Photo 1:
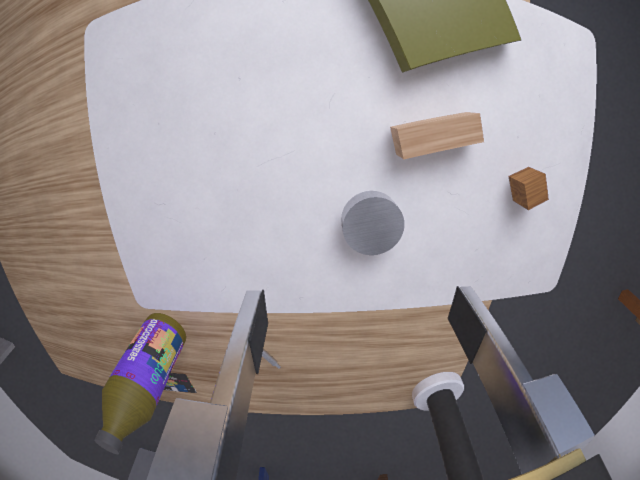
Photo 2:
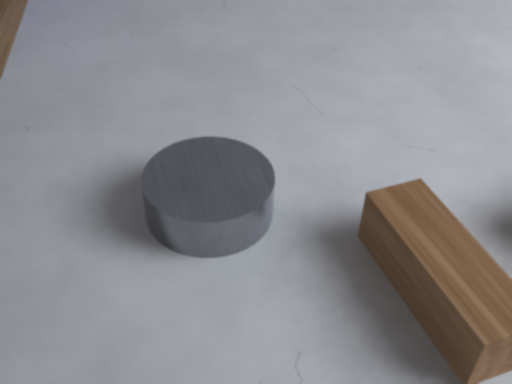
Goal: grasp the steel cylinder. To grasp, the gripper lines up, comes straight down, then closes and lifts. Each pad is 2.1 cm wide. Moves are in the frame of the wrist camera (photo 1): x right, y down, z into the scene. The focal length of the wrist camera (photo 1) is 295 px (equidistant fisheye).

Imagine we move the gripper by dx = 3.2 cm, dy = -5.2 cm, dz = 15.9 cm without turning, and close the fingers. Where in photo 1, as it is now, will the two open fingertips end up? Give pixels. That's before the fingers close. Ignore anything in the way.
[325, 220] and [414, 220]

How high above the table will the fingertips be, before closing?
0.7 cm

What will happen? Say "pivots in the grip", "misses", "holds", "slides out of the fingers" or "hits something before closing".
holds
